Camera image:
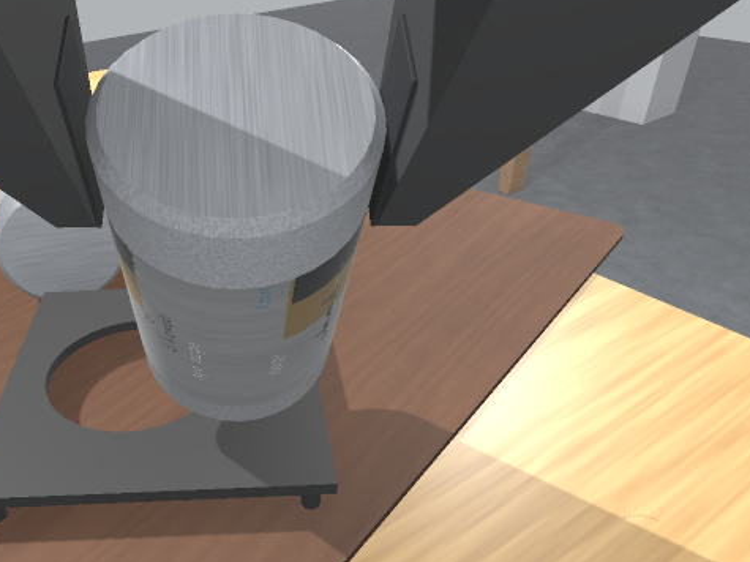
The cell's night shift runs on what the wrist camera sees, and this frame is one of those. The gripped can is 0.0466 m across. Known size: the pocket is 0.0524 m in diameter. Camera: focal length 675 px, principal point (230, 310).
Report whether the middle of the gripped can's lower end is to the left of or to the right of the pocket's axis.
right
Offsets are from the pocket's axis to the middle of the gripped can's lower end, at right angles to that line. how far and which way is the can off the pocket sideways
28.2 mm right
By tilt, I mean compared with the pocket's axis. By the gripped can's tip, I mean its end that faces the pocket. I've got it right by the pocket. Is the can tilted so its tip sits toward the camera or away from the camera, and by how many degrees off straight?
Tip away from the camera, 28°
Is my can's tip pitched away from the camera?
Yes.
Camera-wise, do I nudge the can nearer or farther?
farther
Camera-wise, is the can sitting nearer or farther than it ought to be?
nearer
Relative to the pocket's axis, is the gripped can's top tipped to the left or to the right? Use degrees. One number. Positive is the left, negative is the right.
2
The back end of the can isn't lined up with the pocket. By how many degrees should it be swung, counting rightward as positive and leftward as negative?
+2°
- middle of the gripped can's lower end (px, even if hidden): (236, 336)
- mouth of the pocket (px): (135, 369)
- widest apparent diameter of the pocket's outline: 181 px
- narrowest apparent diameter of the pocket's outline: 108 px
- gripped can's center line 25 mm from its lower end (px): (236, 285)
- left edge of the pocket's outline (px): (45, 379)
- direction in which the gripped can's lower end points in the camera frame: [0.01, 0.48, 0.88]
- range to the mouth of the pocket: 20.1 cm
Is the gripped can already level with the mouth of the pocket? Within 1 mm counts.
no
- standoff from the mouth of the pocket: 21.8 mm
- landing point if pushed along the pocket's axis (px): (239, 402)
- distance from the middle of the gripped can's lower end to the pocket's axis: 34.4 mm
